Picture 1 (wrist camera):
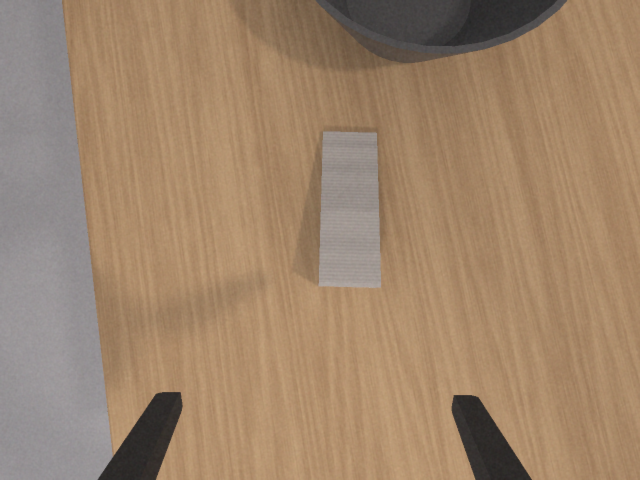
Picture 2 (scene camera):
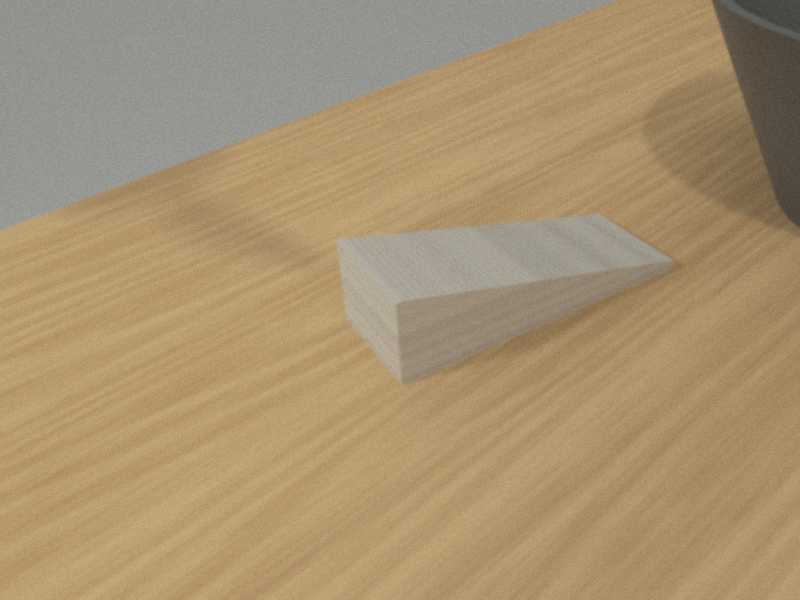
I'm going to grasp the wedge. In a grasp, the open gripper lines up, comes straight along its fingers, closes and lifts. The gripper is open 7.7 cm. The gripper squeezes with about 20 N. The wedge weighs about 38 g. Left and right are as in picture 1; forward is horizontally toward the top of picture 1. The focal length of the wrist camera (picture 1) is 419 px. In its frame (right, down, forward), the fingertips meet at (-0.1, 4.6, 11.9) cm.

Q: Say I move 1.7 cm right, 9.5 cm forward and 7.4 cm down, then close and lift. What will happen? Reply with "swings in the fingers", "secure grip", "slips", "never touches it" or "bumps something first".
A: never touches it

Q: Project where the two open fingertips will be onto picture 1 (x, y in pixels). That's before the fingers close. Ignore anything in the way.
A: (273, 158) and (431, 160)

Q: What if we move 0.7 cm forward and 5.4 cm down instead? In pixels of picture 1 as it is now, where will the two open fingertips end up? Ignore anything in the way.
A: (224, 348) and (410, 350)

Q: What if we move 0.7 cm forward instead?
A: (182, 372) and (451, 374)

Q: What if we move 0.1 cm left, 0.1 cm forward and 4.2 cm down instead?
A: (214, 369) and (414, 371)

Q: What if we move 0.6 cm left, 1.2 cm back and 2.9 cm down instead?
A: (190, 414) and (409, 416)

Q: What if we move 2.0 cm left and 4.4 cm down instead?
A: (167, 370) and (365, 372)

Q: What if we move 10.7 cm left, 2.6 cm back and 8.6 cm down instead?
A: (13, 409) and (174, 411)
